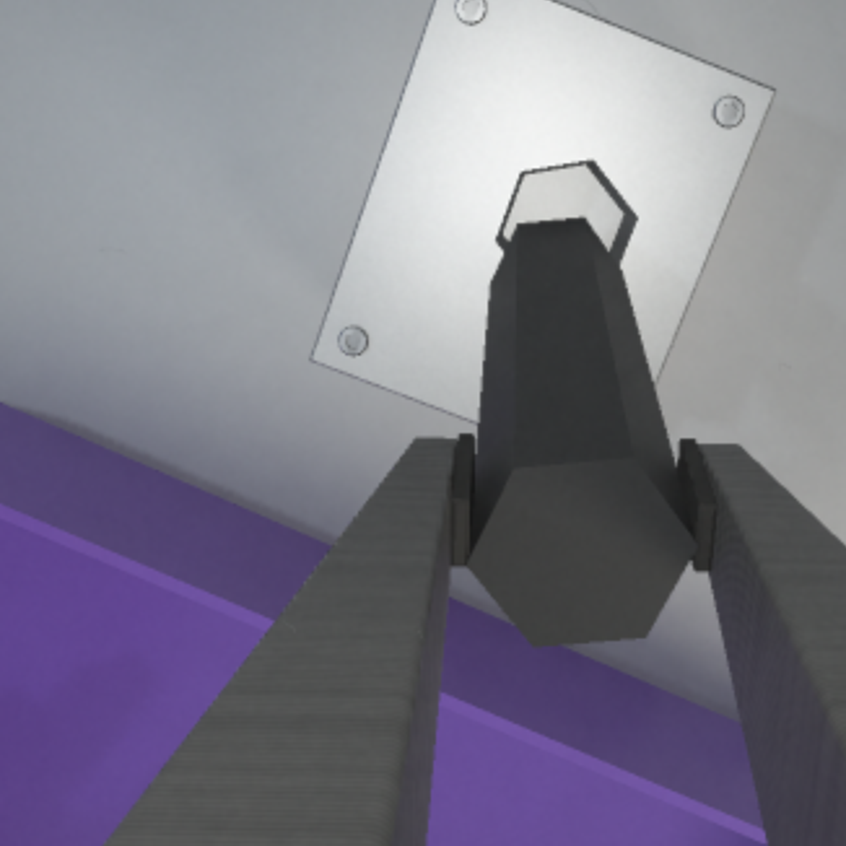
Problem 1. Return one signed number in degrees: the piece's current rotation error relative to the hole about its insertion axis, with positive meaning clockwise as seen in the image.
4

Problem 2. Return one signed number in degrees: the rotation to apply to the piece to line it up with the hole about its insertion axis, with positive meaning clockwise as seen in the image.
-4

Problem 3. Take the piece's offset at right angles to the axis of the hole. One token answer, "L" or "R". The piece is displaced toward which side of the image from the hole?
L

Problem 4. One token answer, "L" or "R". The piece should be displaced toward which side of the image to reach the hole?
R

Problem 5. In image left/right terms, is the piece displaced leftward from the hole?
Yes

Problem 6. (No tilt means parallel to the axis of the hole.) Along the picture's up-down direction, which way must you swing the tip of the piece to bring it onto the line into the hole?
Downward

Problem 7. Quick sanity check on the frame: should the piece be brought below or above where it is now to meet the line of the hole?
Above
